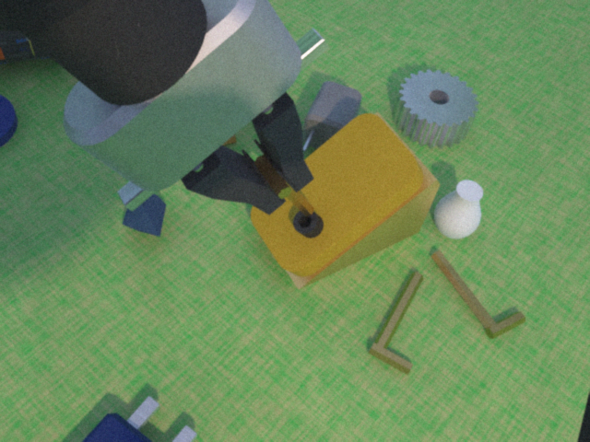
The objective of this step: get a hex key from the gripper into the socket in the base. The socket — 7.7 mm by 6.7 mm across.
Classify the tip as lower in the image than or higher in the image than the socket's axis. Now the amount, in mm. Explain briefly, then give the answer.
Tip at (308, 210), socket at (305, 221)
Gap along the axis ≈ 1.3 mm
Pushed straight in, it lands at (309, 211)
Its miss has a component of 9.4 px up in the image
Scale that way ≈ 1.88 px/mm
Offset = 9.4 / 1.88 = 5.0 mm
So: Higher, 5.0 mm
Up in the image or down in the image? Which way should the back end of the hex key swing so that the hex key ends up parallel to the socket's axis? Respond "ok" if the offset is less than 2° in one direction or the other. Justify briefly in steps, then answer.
Tip at (308, 210)
50 mm back along its center line: (266, 167)
If it were straight, that would be at (265, 177)
The difference has a component of 10.1 px up in the image
At about 2.12 px/mm, that's 10.1 / 2.12 = 4.8 mm
Its back end leans asin(4.8 / 50) = 6° that way, so its tip points down in the image
So: Down
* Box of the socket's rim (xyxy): [298, 214, 311, 227]
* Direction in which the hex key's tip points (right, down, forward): [0.40, 0.37, 0.84]
